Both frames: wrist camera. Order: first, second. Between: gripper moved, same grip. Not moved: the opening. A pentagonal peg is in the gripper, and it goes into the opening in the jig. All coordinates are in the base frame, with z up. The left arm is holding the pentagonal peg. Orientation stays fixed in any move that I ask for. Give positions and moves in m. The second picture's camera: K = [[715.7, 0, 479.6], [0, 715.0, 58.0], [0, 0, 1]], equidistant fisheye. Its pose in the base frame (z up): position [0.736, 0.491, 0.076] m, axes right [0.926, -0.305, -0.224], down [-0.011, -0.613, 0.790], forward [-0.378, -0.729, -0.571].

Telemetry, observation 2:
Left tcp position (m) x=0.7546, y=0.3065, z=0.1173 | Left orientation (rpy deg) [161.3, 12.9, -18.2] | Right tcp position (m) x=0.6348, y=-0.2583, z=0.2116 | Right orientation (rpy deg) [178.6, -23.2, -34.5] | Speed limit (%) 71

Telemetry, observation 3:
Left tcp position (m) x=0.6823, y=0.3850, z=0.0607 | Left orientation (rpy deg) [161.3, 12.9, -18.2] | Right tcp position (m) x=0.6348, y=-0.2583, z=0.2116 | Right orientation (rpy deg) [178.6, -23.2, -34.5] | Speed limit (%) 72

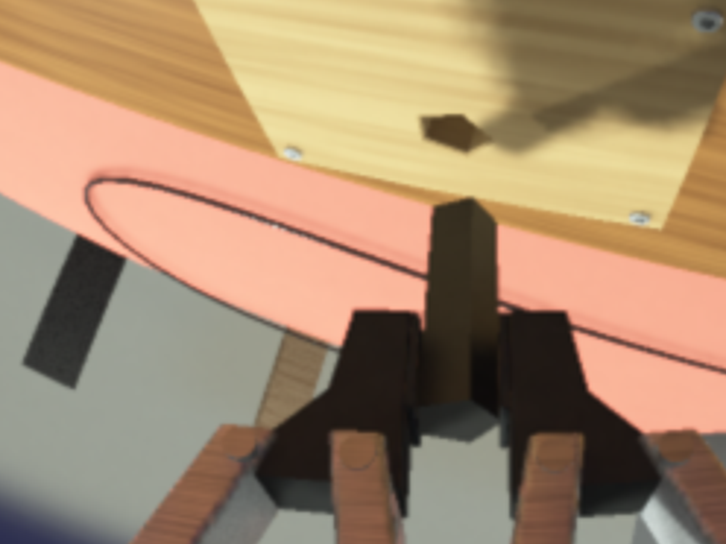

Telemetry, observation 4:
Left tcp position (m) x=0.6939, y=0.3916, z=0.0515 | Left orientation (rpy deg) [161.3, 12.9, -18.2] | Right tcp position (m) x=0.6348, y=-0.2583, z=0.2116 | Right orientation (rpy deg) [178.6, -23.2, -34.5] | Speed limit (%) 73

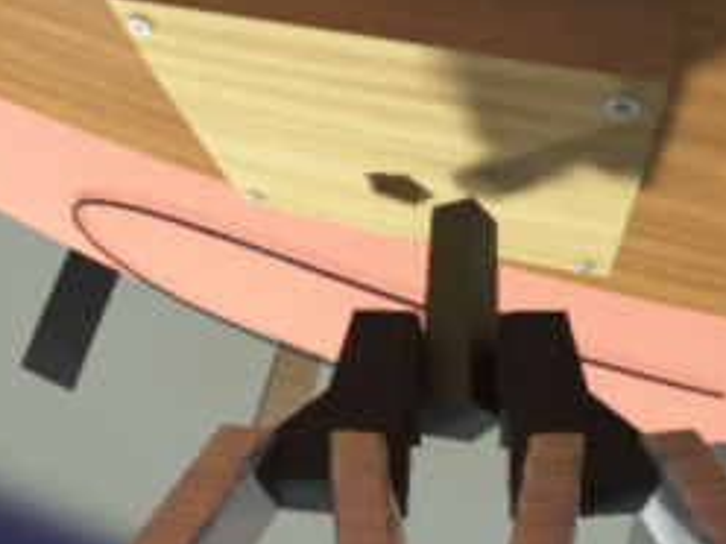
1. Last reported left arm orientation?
[161.3, 12.9, -18.2]

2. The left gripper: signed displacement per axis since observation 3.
x=0.0116, y=0.0066, z=-0.0092
